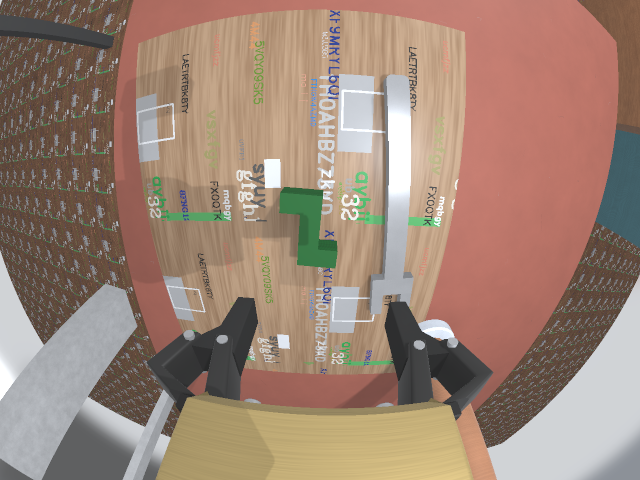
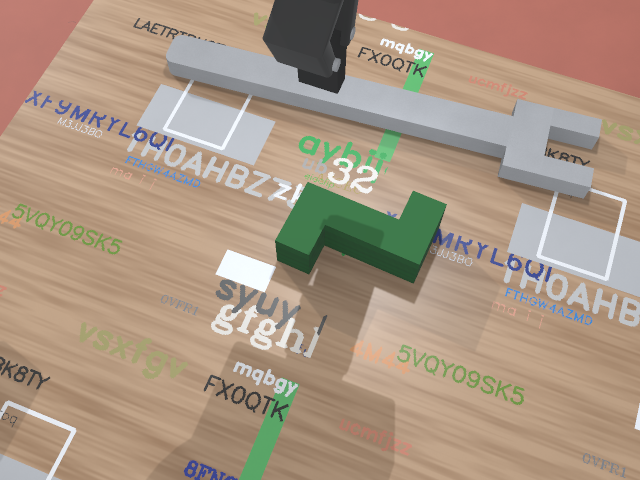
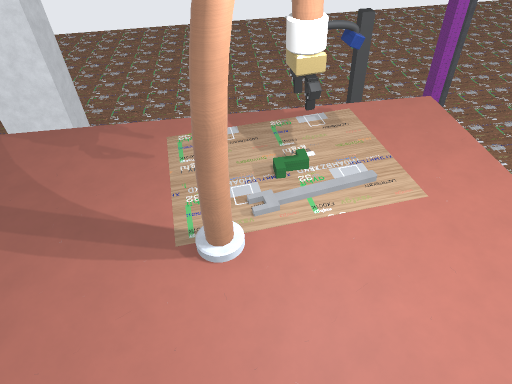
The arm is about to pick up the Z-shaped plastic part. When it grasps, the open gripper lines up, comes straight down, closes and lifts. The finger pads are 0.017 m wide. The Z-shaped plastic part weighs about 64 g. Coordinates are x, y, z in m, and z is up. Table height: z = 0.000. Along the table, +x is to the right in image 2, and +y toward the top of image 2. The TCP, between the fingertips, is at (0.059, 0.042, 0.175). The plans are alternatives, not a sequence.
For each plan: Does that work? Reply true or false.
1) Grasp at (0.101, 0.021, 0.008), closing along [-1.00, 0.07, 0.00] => false
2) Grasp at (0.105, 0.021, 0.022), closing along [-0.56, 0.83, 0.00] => true
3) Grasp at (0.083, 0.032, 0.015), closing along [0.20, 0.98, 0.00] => true
